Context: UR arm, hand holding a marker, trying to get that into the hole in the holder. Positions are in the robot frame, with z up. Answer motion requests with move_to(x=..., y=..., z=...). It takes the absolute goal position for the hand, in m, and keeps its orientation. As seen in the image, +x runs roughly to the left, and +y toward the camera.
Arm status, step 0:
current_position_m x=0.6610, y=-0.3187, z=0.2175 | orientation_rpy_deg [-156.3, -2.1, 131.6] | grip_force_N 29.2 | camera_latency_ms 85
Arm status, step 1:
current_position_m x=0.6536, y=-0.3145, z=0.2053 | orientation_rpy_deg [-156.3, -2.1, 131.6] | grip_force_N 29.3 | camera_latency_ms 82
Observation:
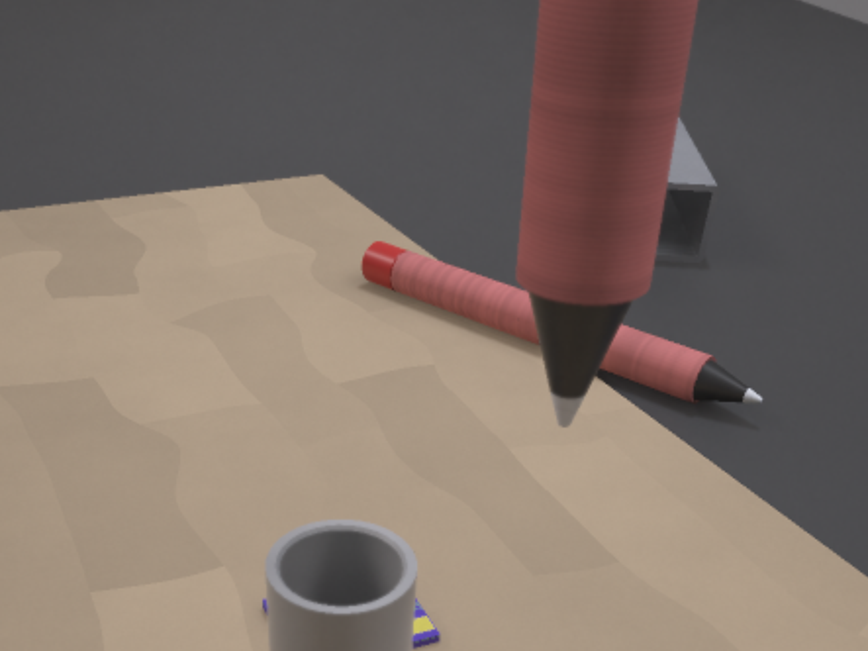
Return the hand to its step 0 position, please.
move_to(x=0.6610, y=-0.3187, z=0.2175)

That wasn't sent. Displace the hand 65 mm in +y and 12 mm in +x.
move_to(x=0.6656, y=-0.2495, z=0.2053)
